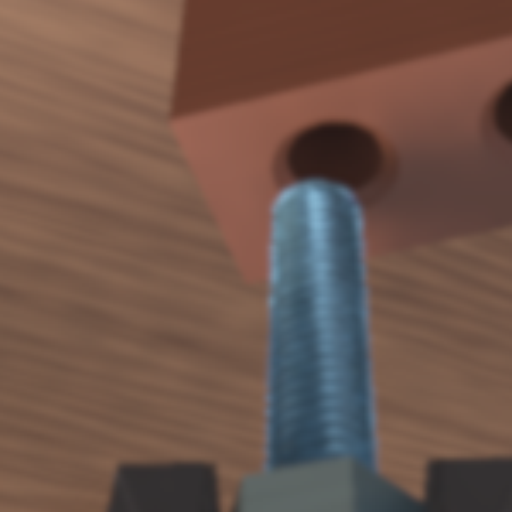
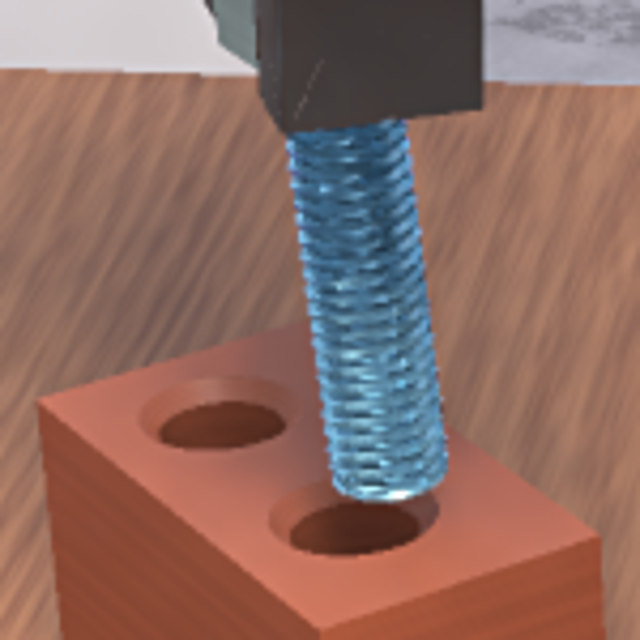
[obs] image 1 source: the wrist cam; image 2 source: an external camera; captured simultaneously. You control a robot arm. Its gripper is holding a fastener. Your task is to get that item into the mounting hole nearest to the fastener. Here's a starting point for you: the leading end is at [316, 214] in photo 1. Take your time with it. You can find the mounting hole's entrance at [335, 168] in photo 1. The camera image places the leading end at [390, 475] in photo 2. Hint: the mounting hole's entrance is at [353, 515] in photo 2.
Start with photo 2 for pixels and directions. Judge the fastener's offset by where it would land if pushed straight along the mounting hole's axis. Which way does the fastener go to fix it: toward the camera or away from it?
Away from the camera, 1.9 mm.
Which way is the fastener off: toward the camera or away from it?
Toward the camera, 1.9 mm.
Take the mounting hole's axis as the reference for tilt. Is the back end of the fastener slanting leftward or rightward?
It slants leftward.
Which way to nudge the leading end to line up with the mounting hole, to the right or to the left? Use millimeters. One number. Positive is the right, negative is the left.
-3.9
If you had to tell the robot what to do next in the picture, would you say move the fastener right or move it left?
I'd say move it left.
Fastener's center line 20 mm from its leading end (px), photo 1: [318, 322]
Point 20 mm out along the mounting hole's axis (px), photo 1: [340, 276]
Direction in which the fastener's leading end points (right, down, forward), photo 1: [-0.01, -0.61, 0.79]
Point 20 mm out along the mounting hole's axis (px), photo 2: [340, 336]
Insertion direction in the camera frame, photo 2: [-0.01, 0.90, 0.44]
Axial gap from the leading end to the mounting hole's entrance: 5.2 mm
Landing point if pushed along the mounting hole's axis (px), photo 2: [394, 521]
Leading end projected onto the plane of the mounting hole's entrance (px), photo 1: [316, 188]
